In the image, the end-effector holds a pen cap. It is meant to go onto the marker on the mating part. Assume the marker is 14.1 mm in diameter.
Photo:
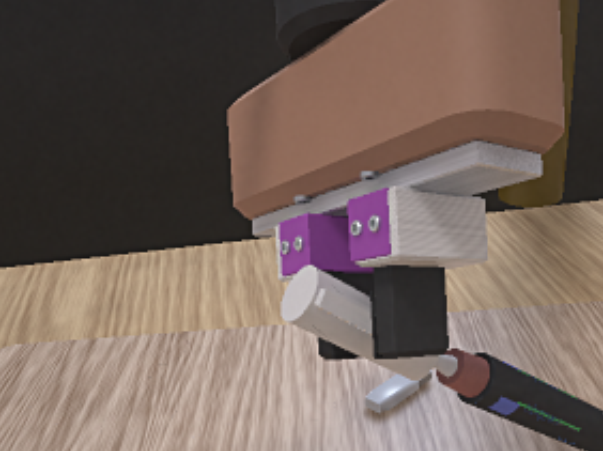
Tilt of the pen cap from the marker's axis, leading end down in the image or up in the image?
down
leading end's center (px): [422, 355]
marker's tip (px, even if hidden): [433, 358]
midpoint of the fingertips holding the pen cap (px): [381, 357]
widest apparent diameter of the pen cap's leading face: 53 px
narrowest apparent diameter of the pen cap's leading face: 32 px
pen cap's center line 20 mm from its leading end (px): [374, 332]
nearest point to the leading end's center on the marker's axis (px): [425, 355]
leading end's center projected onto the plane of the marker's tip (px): [429, 359]
